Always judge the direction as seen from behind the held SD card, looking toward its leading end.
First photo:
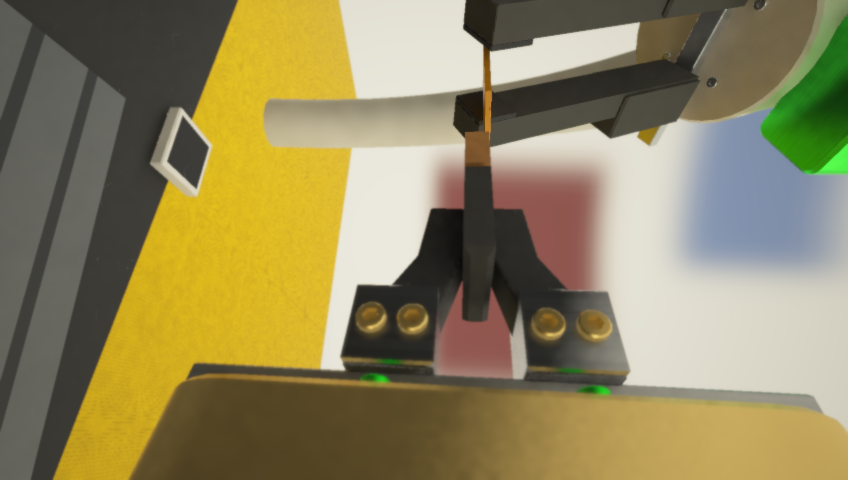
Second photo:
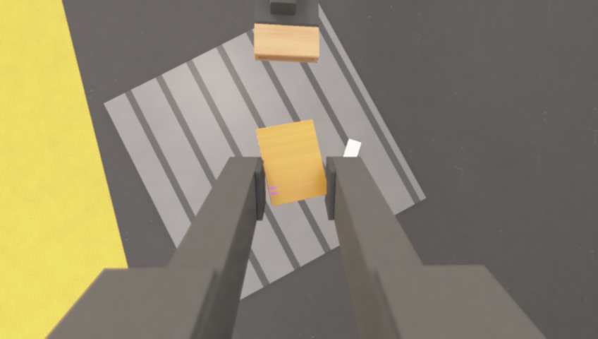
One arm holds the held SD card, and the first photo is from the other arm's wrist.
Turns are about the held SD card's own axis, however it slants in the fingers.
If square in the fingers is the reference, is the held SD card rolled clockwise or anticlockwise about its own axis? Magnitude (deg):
8° clockwise
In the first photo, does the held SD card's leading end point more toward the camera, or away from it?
Toward
